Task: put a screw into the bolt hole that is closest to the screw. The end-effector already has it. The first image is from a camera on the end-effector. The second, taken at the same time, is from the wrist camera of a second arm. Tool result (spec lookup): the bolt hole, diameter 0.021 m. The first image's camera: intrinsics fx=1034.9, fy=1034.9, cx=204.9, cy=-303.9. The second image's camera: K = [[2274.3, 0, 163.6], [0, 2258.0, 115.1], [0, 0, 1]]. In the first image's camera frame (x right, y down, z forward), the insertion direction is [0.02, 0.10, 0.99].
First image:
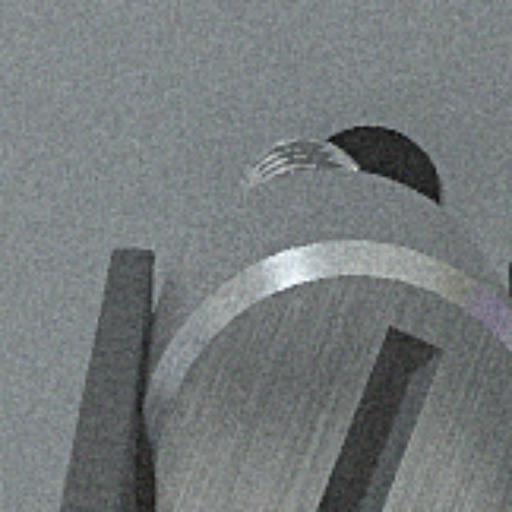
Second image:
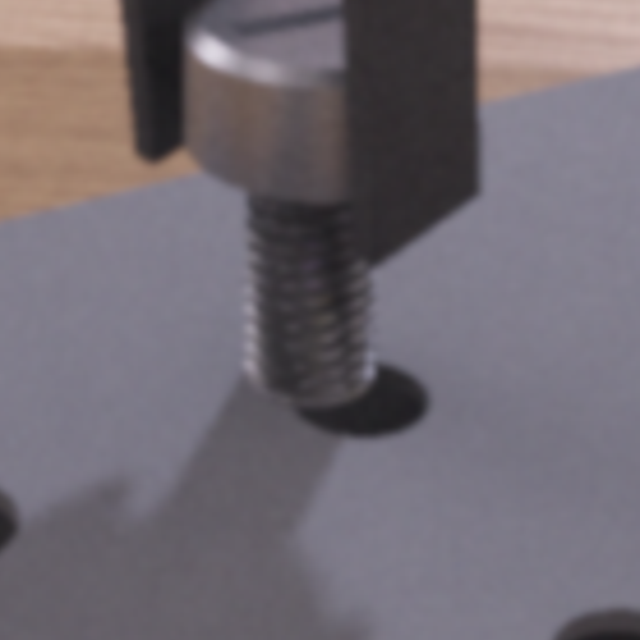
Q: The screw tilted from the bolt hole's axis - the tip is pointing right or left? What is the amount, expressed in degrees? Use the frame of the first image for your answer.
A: 0.0°
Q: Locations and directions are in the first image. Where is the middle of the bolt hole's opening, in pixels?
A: (370, 202)
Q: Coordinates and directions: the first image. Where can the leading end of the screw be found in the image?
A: (303, 205)
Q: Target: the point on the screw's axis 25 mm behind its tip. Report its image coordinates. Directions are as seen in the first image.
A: (319, 288)
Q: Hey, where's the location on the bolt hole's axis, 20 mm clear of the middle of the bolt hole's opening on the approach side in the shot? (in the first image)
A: (393, 265)
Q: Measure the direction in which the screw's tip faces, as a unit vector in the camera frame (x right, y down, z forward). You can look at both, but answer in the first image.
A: [0.02, 0.10, 0.99]
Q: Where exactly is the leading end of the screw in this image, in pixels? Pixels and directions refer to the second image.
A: (309, 374)
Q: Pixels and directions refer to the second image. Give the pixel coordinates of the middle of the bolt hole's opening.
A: (359, 398)
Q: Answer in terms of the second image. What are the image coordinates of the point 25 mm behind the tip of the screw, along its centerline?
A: (313, 233)
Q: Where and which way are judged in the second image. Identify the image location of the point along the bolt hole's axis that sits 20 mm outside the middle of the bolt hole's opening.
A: (364, 284)
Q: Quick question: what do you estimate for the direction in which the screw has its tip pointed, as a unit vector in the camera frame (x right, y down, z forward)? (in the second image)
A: [0.01, 0.89, 0.45]
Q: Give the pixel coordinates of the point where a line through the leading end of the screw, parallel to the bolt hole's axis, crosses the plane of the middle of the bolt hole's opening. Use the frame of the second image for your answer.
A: (309, 375)
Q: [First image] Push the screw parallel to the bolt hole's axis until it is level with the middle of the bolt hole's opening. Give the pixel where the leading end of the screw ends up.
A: (303, 205)
